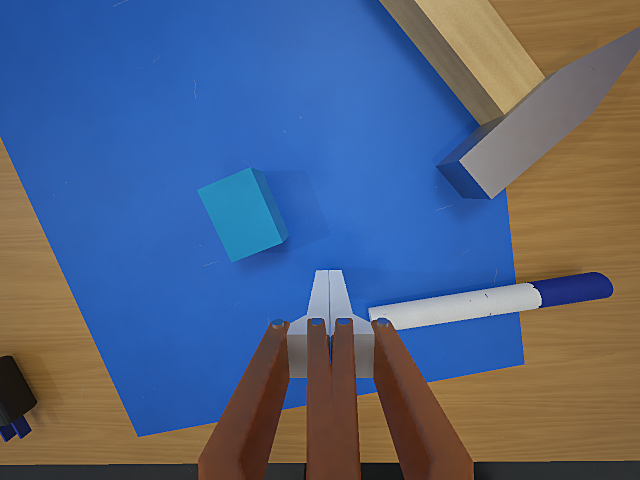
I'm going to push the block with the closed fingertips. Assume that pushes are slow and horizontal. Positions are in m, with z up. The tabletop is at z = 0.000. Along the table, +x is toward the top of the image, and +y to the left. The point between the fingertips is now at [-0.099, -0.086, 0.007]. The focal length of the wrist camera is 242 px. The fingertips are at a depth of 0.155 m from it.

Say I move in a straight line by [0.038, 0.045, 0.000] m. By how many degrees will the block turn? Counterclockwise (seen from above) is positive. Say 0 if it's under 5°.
0

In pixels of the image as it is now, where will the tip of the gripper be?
[256, 224]

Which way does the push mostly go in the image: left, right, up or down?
left

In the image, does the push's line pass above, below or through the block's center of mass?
Through it

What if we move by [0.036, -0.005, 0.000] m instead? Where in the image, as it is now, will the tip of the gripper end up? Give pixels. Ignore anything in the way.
[337, 228]

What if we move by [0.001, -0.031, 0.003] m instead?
[378, 285]

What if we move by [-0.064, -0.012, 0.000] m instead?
[345, 372]

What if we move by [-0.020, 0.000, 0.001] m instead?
[328, 314]
